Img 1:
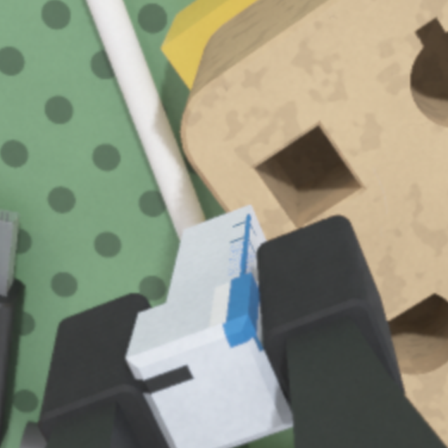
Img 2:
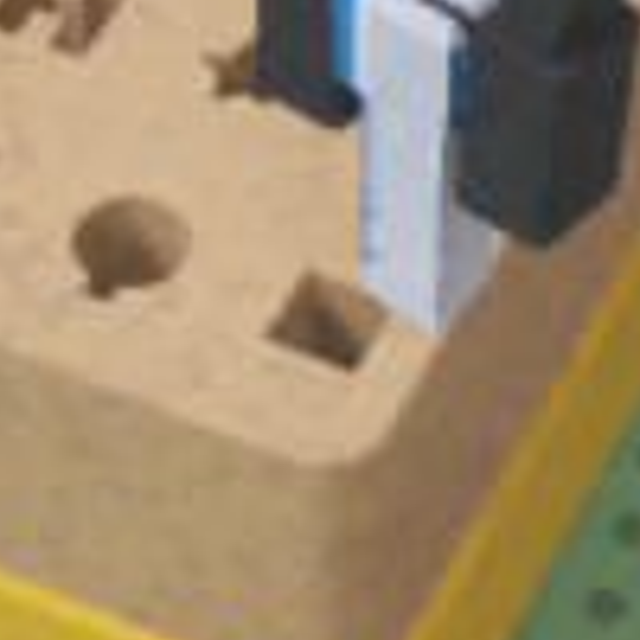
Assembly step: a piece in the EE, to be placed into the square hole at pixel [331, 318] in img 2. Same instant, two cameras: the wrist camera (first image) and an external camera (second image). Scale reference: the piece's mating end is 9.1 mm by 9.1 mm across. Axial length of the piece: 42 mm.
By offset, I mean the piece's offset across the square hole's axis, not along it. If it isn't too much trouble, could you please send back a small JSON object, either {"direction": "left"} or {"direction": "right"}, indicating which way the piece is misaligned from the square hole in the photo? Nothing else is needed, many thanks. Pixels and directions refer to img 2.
{"direction": "right"}
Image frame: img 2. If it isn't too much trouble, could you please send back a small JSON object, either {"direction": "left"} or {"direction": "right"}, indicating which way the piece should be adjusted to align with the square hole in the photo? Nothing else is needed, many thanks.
{"direction": "left"}
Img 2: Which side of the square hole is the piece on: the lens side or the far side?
the lens side
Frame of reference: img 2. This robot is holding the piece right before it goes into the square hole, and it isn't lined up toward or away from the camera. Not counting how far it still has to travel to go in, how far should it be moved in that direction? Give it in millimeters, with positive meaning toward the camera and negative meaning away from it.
-5.6 mm
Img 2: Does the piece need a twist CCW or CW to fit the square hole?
It needs a 12.8° twist CCW.
